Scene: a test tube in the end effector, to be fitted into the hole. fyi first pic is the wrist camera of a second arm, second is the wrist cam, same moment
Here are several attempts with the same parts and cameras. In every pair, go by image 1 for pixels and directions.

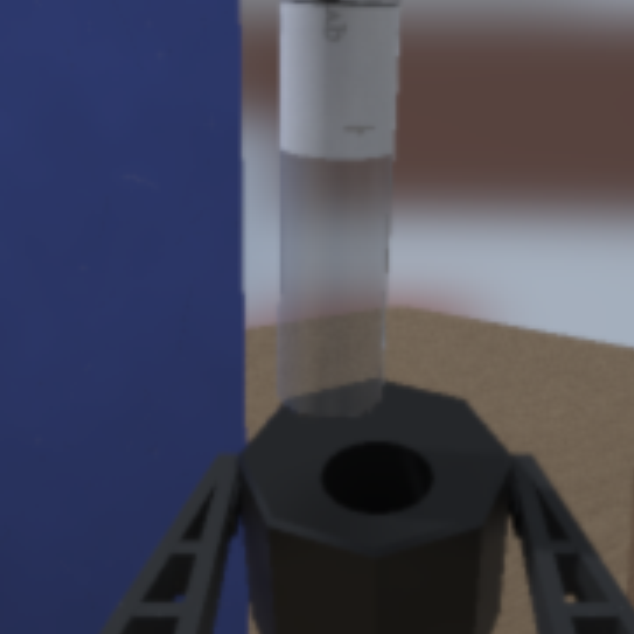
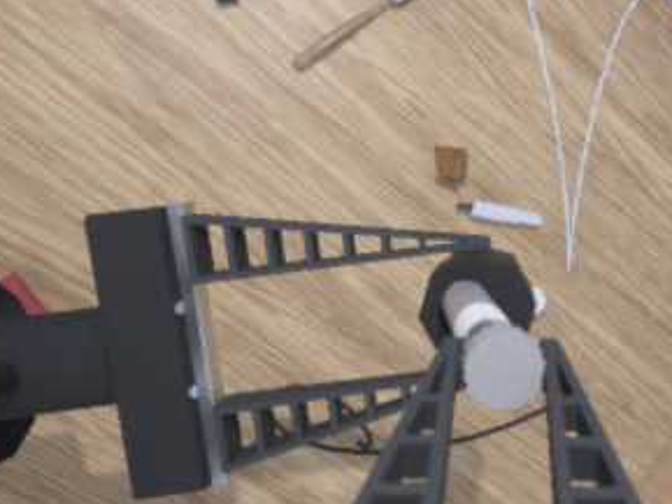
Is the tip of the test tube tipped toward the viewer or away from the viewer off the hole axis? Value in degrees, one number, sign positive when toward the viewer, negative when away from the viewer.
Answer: 10
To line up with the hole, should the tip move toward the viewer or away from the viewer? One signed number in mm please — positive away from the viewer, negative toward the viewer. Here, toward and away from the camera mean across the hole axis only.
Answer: -3.0
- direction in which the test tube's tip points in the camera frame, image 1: [-0.04, 0.94, 0.34]

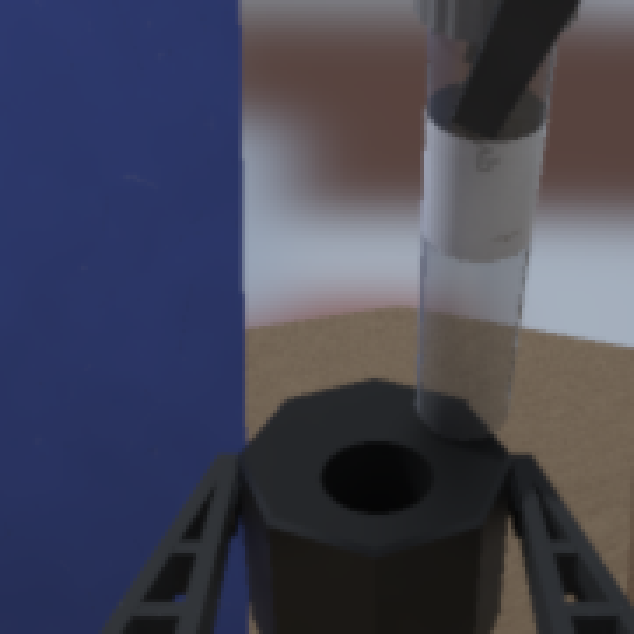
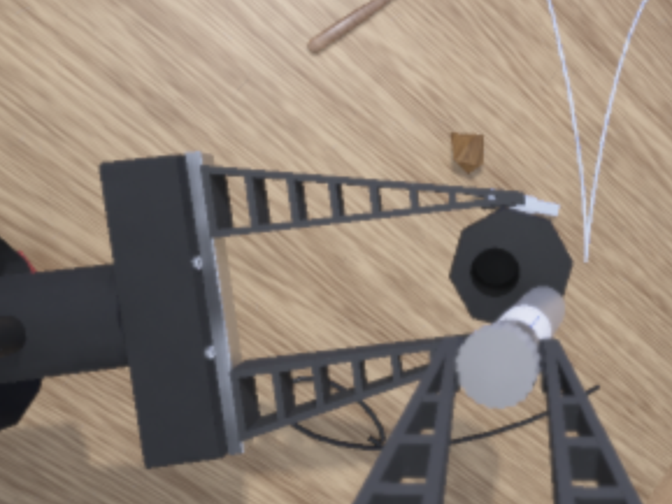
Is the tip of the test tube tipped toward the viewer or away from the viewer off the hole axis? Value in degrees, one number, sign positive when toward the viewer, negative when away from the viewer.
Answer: -12
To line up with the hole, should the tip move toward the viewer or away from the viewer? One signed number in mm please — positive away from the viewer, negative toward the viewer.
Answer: -18.0
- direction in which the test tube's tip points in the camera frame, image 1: [0.00, 0.74, 0.67]

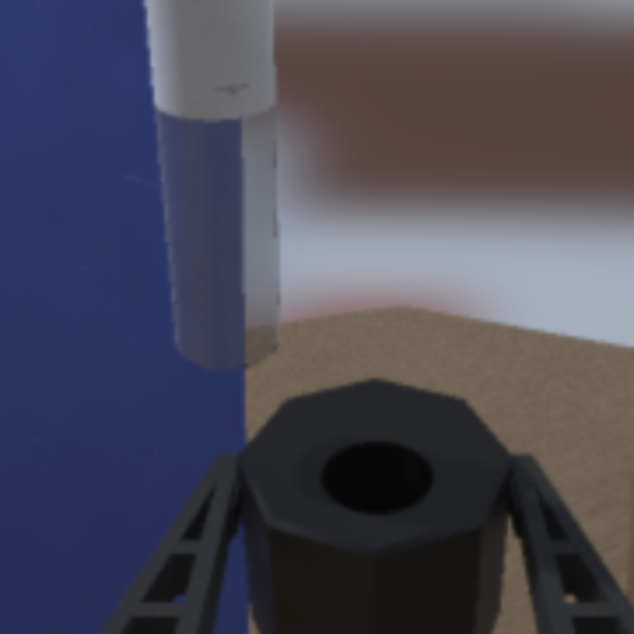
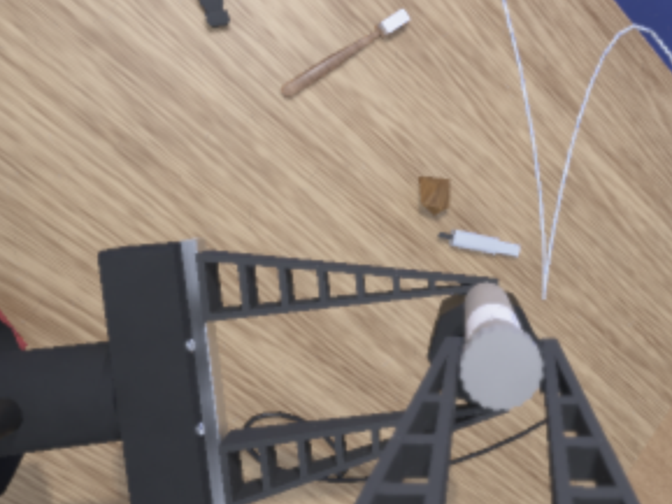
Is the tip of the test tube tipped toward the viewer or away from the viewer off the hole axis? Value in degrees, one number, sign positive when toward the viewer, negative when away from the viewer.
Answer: 0
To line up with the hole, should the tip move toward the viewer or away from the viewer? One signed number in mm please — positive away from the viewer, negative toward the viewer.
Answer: -10.2
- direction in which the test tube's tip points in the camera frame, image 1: [-0.03, 0.86, 0.50]

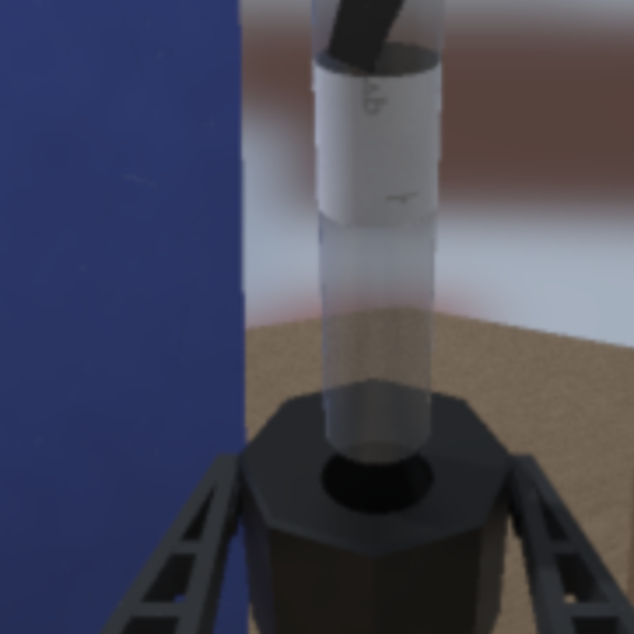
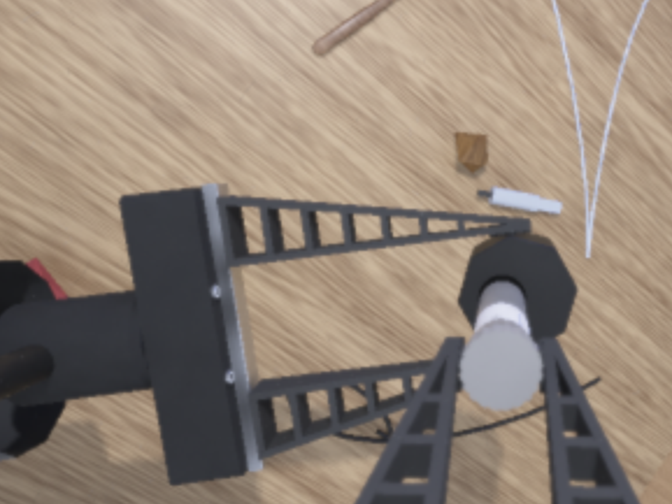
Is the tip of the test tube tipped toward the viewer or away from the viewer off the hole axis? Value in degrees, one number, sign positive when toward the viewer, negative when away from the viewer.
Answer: 0
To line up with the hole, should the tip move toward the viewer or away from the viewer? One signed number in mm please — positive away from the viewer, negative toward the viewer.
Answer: 0.0
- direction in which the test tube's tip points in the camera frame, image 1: [0.00, 0.87, 0.50]

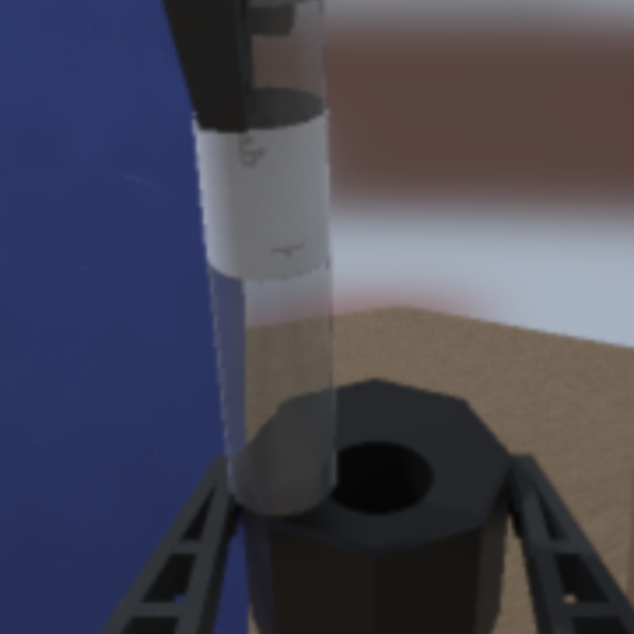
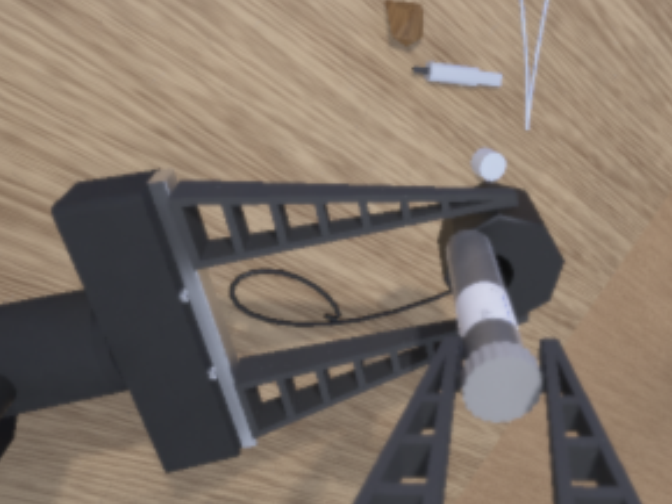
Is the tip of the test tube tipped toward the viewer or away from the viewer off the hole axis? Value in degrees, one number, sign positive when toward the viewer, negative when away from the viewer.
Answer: 0
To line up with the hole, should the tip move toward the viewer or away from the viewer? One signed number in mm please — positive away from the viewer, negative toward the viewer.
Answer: 6.3
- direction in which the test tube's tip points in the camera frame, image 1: [0.00, 0.87, 0.50]
